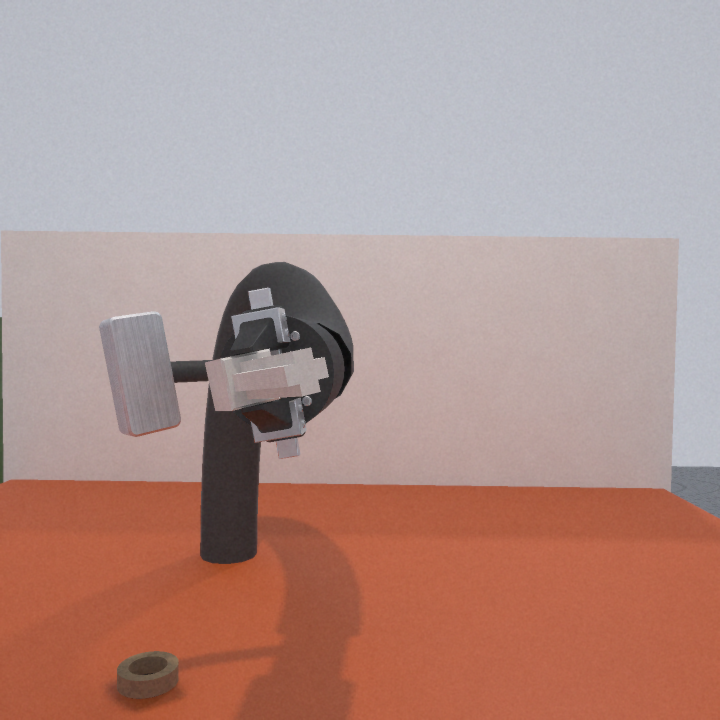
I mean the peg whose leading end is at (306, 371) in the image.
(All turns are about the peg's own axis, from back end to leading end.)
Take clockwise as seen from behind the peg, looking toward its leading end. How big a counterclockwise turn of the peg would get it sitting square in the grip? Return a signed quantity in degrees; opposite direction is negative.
2
